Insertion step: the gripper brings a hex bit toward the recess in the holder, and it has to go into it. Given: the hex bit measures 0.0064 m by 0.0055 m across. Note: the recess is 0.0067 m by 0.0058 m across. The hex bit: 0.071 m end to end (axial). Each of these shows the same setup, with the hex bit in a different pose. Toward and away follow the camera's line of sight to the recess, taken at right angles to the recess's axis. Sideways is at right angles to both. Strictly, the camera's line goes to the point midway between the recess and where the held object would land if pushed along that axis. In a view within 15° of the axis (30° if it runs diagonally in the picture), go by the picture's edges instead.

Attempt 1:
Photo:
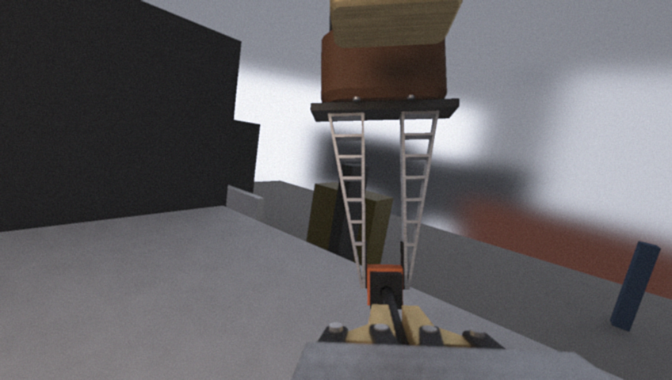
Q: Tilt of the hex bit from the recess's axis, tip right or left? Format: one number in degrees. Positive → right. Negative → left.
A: 0

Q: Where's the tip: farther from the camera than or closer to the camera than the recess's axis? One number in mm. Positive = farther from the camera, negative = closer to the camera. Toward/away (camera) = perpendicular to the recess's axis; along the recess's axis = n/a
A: 0

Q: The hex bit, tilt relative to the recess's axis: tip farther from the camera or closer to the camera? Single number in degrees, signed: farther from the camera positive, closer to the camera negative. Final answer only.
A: 0

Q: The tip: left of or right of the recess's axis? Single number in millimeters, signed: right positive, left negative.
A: 0

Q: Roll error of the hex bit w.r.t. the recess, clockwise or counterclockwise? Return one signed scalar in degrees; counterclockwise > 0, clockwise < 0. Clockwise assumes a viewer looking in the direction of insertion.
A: 0

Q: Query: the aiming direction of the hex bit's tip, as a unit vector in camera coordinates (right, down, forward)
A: [0.09, 0.04, 1.00]

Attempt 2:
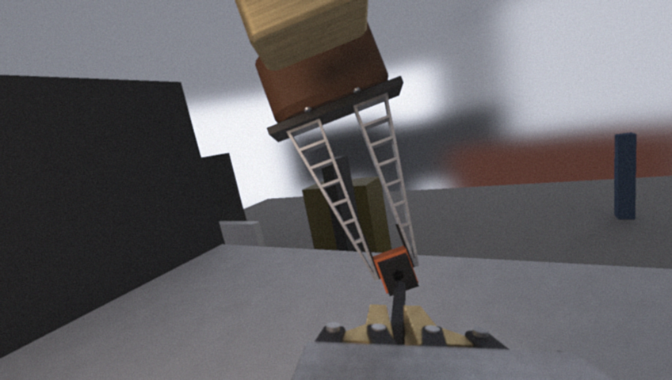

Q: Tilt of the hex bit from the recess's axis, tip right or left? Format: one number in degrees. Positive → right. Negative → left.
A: 11

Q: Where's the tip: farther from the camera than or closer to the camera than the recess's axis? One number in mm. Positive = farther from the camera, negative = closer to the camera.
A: 2

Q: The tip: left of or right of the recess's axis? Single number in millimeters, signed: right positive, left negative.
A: -2

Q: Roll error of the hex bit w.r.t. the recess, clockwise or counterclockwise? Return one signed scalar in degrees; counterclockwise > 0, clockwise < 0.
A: -4

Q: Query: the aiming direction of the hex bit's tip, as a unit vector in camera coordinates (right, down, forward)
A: [0.23, -0.07, 0.97]

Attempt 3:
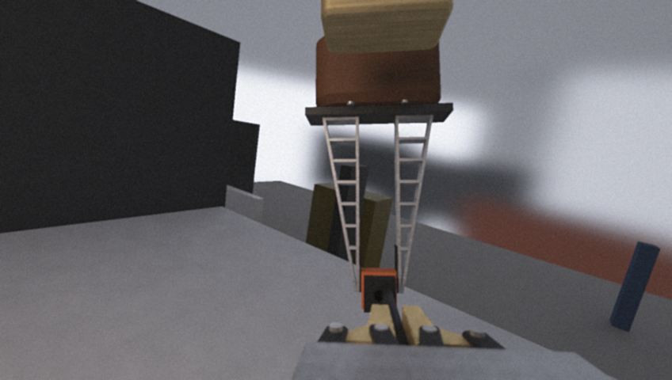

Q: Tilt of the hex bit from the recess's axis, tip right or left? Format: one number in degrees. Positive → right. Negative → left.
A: 0

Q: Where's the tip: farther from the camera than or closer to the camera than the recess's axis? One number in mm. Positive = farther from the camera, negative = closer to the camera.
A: -2

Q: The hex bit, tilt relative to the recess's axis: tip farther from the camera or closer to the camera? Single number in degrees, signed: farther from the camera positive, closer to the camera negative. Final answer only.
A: 0

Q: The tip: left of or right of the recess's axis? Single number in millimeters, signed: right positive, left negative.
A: 4

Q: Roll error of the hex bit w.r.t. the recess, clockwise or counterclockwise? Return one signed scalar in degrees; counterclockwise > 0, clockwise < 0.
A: 0

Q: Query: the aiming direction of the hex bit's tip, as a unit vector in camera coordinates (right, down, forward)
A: [0.09, 0.04, 1.00]
